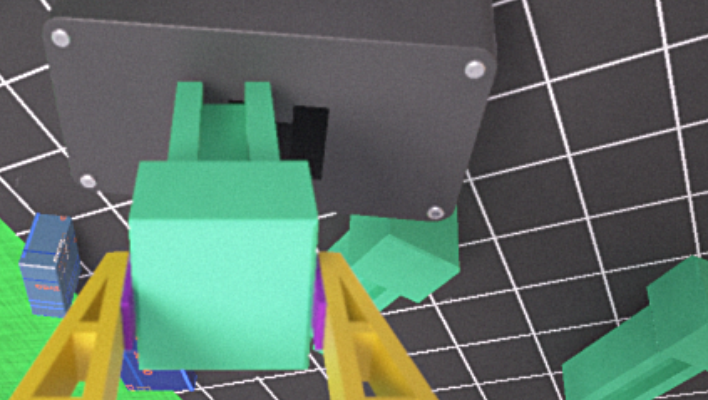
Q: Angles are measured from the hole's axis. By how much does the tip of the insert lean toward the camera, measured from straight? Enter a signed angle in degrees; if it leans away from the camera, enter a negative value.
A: -21°
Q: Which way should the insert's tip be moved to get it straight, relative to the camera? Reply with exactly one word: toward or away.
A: toward
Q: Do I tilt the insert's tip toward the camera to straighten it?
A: Yes.
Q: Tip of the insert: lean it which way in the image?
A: Right
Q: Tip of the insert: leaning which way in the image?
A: Left
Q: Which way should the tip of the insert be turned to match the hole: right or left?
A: Right
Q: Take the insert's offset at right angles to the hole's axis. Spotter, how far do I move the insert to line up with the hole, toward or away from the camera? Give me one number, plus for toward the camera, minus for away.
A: -8.2 mm
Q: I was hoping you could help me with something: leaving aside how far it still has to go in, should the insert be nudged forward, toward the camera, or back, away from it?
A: back
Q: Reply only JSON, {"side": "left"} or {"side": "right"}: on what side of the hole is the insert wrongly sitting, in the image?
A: {"side": "left"}
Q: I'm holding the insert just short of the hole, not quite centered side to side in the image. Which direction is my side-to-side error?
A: Leftward.
